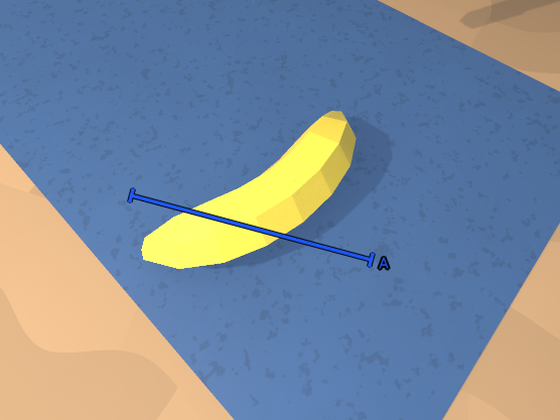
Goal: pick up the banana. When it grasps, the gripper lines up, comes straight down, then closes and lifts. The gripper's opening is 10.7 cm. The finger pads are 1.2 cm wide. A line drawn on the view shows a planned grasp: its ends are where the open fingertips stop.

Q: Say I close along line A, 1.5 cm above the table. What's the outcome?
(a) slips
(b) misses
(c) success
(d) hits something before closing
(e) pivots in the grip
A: a
